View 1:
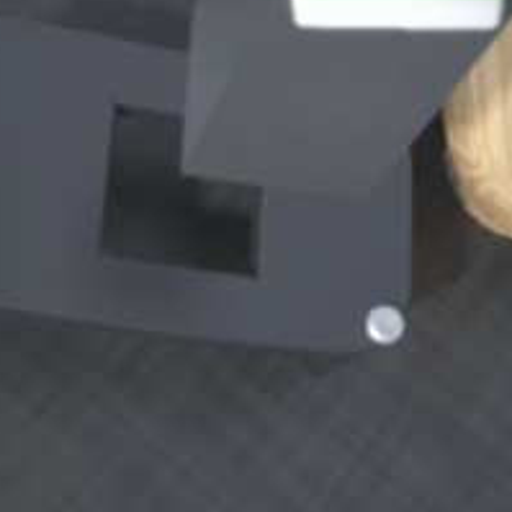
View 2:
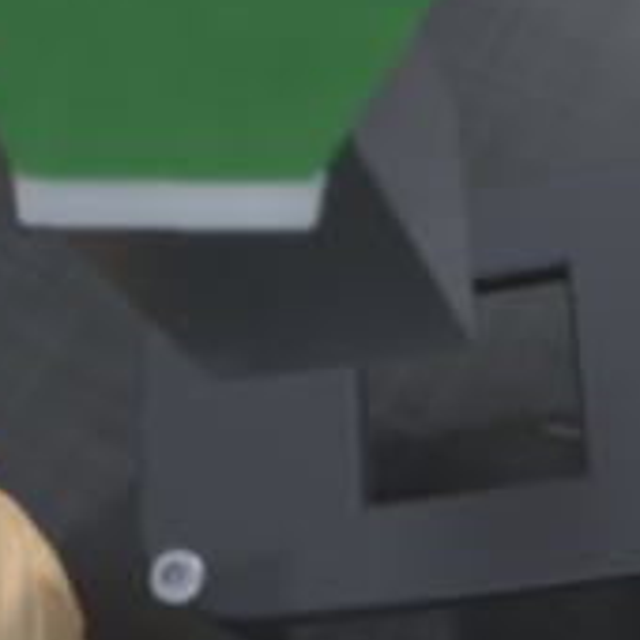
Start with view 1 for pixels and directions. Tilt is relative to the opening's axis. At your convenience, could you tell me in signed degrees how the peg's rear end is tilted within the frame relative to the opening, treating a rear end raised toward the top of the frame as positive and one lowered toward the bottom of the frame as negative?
+3°
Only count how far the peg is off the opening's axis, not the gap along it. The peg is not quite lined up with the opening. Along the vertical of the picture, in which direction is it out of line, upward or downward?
Downward
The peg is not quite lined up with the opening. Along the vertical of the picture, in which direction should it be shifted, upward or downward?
Upward
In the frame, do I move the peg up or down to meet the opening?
up
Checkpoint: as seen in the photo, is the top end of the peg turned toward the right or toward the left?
left
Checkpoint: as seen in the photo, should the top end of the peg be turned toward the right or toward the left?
right
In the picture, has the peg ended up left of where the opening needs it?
No
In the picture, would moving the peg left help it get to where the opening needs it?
Yes
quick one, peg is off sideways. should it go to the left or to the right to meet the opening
to the left
